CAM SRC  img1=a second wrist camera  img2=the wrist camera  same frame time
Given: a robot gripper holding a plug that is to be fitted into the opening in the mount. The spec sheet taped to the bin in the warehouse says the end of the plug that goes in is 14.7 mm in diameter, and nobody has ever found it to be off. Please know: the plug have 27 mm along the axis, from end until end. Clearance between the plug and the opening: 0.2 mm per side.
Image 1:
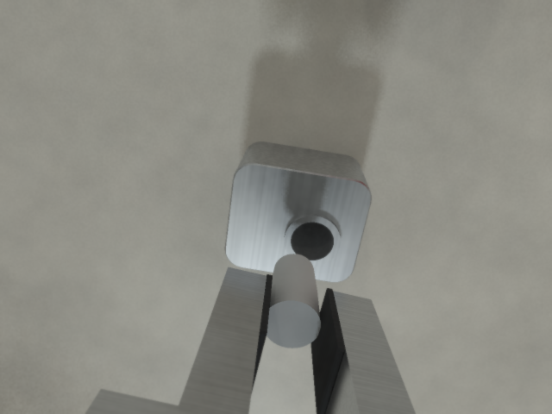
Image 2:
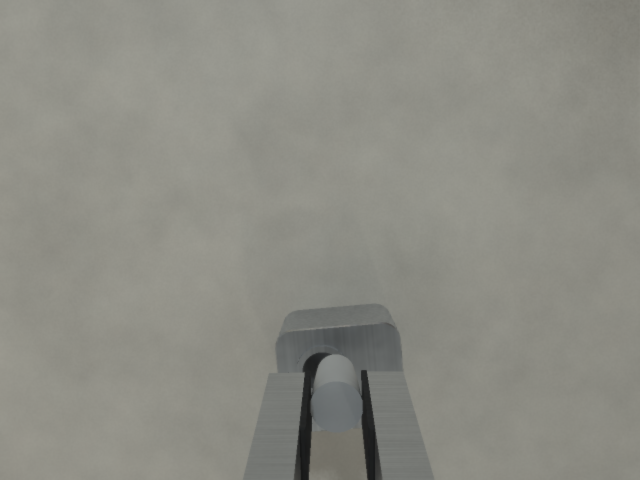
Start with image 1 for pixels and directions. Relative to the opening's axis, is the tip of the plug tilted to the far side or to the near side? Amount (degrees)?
0°
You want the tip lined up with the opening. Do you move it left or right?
right
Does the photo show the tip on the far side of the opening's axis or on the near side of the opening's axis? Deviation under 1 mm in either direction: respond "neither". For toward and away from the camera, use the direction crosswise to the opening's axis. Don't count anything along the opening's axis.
far side
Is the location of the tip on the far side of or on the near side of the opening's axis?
far side
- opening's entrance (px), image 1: (312, 241)
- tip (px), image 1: (293, 271)
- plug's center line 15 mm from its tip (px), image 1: (292, 298)
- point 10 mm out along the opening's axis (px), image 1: (312, 255)
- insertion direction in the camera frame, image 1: [0.06, -0.38, 0.92]
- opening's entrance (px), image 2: (322, 371)
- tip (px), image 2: (335, 372)
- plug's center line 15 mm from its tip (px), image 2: (336, 390)
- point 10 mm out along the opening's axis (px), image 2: (321, 382)
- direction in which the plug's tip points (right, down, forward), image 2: [0.02, -0.09, 1.00]
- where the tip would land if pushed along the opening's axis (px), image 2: (335, 358)
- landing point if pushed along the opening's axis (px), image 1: (294, 250)
